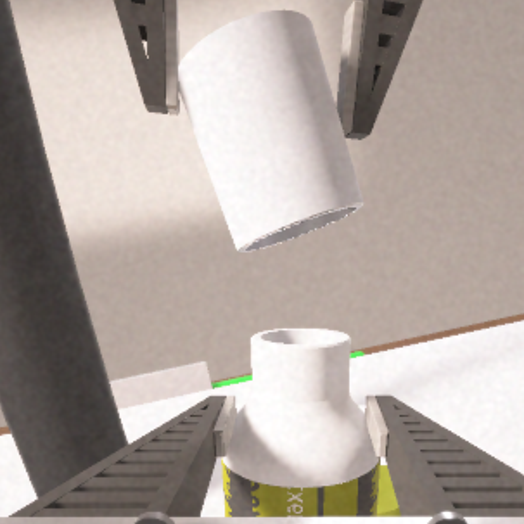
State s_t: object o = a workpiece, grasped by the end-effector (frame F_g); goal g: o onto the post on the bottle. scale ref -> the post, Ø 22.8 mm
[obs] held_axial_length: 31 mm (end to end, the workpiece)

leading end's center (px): [300, 229]
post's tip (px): [300, 336]
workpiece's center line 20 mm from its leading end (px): [266, 125]
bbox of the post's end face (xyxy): [253, 328, 348, 345]
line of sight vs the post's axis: 80°
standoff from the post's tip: 0.0225 m
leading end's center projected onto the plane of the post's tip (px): [300, 339]

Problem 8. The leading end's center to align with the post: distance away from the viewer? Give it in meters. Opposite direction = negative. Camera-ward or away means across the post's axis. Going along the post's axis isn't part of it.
0.0039

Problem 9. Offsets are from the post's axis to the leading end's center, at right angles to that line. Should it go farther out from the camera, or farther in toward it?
Farther out from the camera, 3.9 mm.

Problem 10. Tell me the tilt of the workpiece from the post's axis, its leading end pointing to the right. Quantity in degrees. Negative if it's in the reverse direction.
19

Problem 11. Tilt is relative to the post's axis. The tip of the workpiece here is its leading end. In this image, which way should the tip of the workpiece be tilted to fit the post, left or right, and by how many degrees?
Left, 19 degrees

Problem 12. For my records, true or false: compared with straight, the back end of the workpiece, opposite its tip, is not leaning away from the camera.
False

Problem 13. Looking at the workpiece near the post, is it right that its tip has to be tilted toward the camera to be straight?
No
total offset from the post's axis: 0.0039 m
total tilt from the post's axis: 20°
